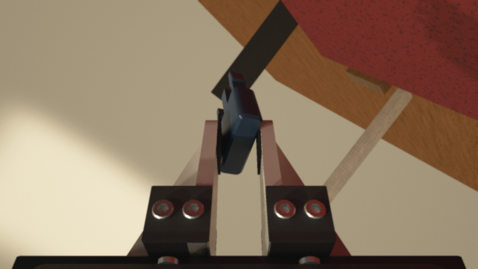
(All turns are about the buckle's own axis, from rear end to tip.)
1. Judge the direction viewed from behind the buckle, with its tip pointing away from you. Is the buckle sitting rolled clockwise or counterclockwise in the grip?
Clockwise

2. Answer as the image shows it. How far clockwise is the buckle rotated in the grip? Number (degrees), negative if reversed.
17
